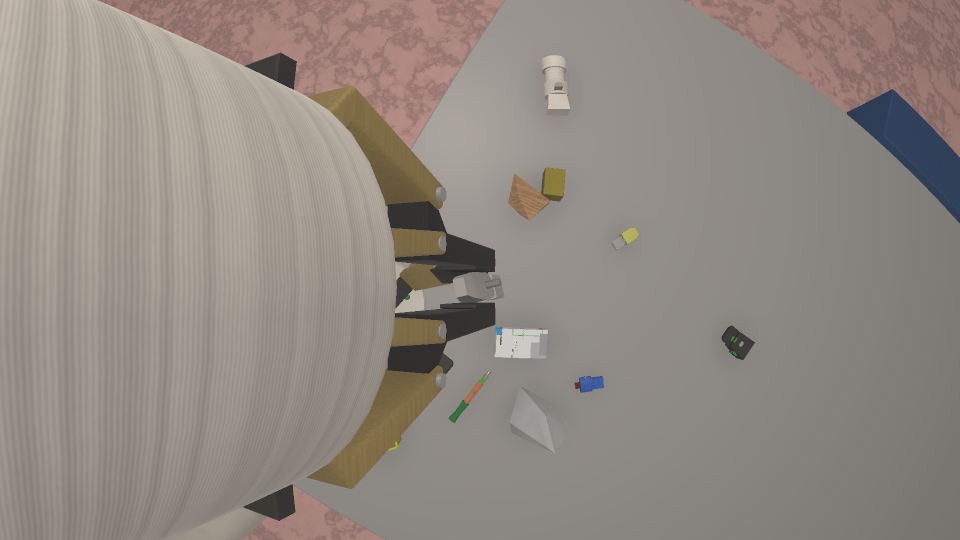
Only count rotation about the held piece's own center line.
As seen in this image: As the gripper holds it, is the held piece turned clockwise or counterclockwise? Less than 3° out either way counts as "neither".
Counterclockwise

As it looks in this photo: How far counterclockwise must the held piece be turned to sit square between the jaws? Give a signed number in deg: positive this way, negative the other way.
-14

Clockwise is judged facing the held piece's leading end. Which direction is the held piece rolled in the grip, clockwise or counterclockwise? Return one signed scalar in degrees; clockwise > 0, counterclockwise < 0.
14

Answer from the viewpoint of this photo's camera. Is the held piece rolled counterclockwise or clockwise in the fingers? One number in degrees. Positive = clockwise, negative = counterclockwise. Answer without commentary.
-14
